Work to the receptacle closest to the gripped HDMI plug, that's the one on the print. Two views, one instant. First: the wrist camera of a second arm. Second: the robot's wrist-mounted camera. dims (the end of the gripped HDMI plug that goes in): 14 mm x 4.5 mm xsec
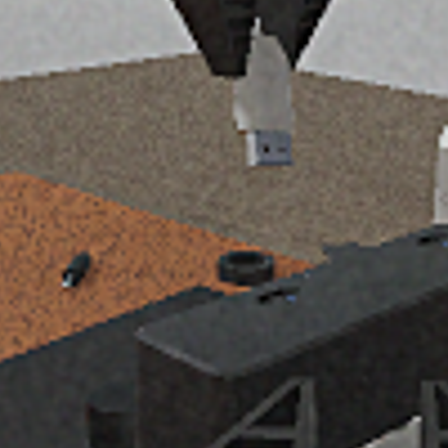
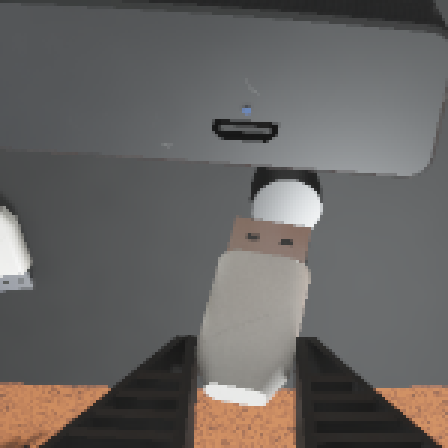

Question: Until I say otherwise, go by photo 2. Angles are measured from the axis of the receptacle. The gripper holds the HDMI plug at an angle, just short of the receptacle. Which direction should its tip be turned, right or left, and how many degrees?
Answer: Left, 11 degrees
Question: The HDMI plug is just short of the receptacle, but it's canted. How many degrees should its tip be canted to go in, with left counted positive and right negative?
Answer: +11°
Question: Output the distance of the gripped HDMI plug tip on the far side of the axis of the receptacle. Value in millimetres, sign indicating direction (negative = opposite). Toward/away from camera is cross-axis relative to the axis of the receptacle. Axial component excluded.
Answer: -0.8
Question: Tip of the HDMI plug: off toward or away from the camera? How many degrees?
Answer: Toward, 18°
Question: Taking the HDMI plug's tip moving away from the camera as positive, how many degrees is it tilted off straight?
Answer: -18°
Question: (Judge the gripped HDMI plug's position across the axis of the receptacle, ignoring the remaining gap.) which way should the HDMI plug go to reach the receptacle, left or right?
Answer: left
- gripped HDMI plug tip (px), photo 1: [269, 166]
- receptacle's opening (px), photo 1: [277, 295]
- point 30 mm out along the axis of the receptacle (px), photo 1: [279, 191]
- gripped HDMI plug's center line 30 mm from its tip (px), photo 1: [259, 54]
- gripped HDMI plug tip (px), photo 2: [273, 228]
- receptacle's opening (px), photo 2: [245, 131]
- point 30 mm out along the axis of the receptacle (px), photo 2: [243, 206]
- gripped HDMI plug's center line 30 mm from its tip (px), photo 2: [241, 370]
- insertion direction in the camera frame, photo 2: [0.02, -0.53, 0.85]
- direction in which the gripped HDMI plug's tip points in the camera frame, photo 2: [0.20, -0.76, 0.62]
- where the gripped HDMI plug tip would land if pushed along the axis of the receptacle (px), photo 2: [270, 128]
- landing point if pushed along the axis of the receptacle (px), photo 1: [265, 301]
